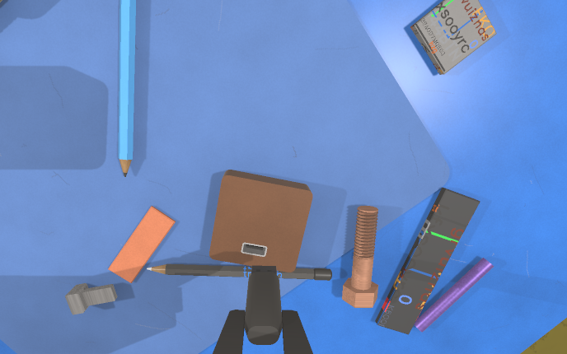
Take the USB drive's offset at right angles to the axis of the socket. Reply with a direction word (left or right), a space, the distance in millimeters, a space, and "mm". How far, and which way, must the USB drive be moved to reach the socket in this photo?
left 5 mm
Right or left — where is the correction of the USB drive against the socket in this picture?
Left
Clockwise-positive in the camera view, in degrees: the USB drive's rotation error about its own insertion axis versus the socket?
-11°
